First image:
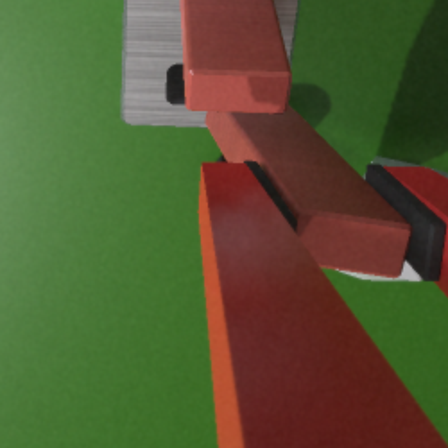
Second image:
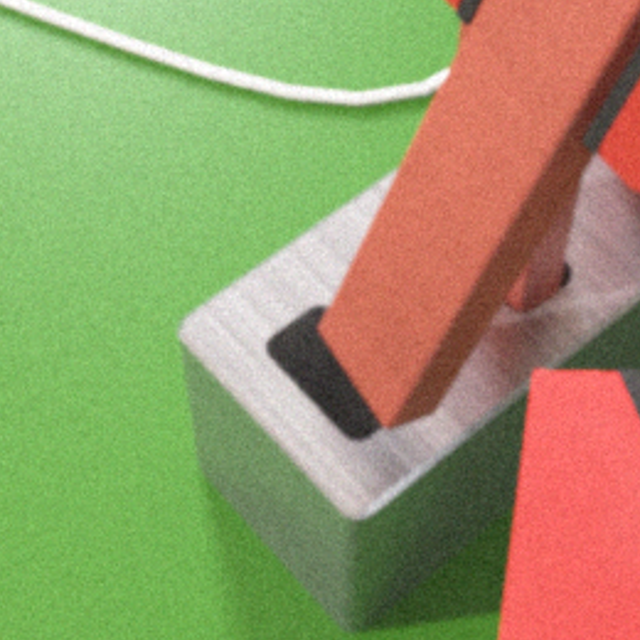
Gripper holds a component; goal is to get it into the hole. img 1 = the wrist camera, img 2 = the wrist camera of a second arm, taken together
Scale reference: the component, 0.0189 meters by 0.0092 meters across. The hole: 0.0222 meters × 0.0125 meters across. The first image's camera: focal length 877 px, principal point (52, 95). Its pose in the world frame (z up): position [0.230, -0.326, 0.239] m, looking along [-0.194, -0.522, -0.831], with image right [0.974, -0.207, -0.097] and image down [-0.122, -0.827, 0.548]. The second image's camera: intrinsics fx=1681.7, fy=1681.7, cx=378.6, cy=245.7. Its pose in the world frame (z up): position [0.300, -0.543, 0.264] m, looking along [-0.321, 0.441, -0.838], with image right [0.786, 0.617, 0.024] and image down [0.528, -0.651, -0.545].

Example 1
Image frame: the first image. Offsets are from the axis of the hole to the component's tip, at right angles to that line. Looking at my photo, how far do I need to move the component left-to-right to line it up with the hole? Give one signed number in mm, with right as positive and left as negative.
-7.9 mm

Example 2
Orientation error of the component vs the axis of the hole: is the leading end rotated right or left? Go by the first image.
Left

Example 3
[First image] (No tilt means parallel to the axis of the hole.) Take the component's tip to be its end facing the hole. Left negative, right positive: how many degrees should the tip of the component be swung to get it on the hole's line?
8°

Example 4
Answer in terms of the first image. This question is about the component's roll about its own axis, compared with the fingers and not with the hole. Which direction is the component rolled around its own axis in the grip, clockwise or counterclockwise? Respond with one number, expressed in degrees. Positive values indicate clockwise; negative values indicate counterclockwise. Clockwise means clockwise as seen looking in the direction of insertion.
8

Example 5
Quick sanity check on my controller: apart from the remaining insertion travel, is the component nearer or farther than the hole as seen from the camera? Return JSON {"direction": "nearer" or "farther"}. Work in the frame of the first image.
{"direction": "farther"}

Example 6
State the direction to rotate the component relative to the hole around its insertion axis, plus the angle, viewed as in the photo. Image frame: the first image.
counterclockwise, 9°

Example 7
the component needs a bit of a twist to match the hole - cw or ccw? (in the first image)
ccw

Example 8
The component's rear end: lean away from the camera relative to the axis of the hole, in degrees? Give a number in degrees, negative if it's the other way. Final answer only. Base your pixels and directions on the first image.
-19

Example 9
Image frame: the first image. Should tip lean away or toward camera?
toward
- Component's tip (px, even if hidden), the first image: (245, 112)
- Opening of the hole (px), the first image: (209, 85)
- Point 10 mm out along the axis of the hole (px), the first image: (211, 107)
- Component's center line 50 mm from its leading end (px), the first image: (297, 179)
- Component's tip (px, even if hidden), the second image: (375, 372)
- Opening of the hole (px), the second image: (338, 371)
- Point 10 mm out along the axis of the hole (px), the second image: (338, 337)
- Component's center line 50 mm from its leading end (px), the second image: (514, 123)
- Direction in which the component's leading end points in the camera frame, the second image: [-0.33, 0.64, 0.69]
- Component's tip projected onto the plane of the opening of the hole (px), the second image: (373, 409)
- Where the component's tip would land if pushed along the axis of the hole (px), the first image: (241, 87)

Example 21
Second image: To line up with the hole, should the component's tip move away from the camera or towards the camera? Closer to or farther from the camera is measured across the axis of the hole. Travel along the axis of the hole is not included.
Away

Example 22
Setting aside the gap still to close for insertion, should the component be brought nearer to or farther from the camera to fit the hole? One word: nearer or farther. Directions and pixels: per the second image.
farther

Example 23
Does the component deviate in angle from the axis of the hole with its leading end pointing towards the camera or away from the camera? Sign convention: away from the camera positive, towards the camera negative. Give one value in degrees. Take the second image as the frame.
-10

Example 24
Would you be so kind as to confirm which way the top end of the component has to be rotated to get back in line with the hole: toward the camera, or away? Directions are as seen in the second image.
Toward
